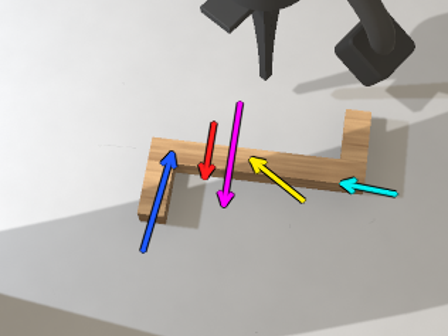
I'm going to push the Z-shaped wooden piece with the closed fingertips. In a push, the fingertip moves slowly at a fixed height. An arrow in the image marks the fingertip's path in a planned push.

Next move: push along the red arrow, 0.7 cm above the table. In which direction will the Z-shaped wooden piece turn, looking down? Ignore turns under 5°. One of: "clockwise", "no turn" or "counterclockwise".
counterclockwise
